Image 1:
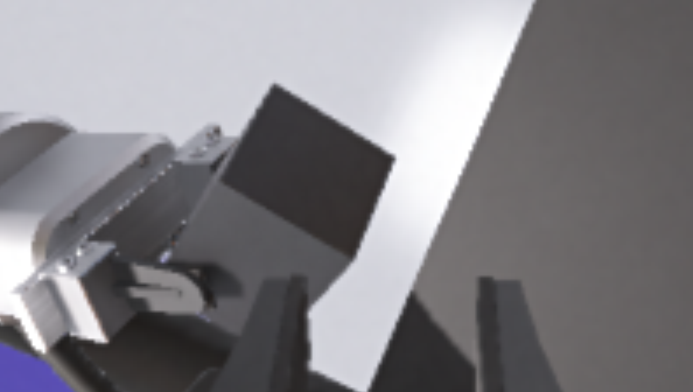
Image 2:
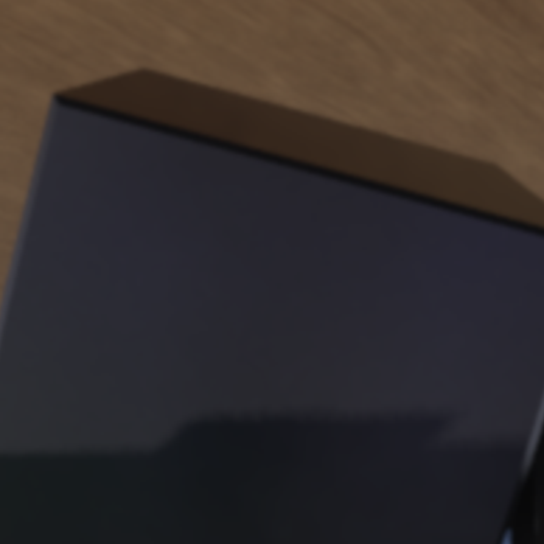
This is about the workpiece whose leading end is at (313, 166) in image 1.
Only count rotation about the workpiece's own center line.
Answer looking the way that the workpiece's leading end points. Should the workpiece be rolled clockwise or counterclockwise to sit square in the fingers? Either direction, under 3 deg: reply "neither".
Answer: counterclockwise
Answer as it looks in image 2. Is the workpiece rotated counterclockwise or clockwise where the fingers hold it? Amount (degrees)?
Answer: 15.3 deg clockwise
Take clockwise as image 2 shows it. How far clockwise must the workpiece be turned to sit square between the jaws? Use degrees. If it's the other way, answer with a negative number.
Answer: -15.3
